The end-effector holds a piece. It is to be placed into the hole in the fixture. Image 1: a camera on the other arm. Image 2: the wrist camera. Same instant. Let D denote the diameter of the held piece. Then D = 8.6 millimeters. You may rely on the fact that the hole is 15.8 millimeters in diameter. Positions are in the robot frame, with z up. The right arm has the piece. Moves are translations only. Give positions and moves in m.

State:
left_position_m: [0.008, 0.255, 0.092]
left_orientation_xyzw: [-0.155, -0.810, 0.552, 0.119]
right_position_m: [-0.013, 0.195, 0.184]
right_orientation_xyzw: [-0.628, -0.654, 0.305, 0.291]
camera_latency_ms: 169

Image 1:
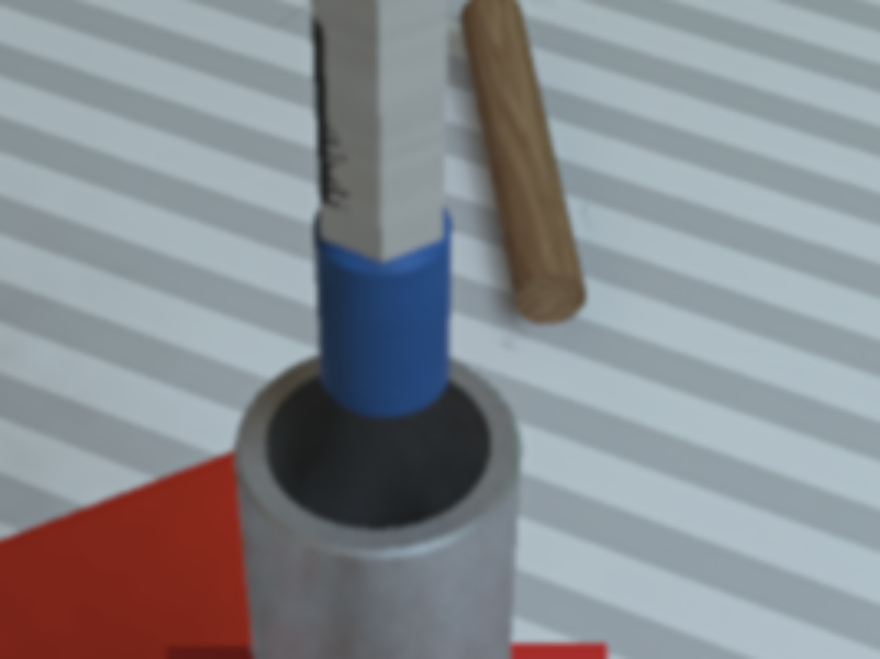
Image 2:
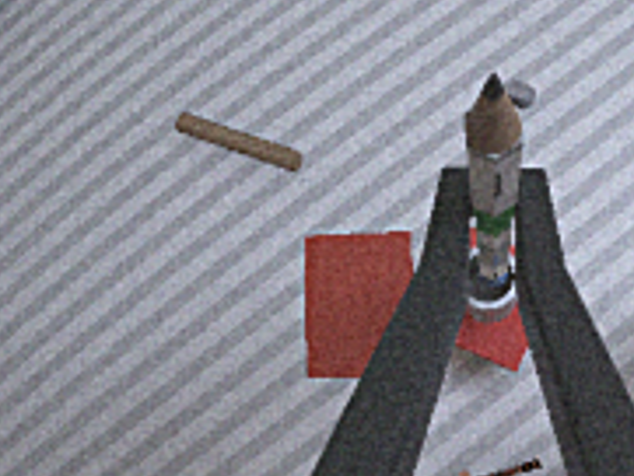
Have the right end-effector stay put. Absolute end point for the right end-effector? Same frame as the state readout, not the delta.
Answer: [-0.013, 0.195, 0.184]
